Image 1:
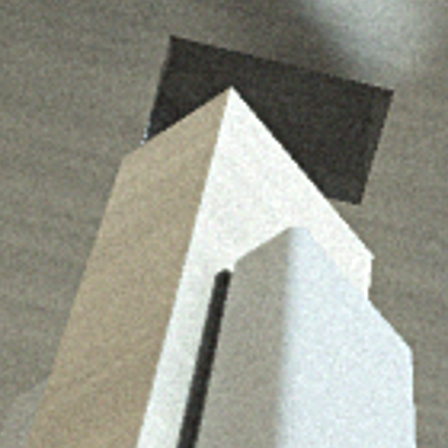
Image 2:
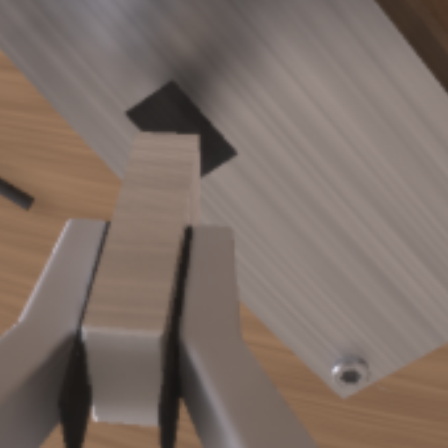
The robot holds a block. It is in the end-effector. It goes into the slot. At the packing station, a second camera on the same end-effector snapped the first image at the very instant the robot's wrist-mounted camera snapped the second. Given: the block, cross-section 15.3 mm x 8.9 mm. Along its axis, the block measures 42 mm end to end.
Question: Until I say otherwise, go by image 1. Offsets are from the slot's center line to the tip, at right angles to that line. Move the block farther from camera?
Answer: Yes
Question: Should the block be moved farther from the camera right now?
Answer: Yes
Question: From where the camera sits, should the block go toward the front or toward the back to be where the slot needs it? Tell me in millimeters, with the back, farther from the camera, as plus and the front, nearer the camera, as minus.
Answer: +1 mm
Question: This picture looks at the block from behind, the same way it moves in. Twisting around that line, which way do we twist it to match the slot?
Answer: Counterclockwise.
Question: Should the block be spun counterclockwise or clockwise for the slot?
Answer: Counterclockwise
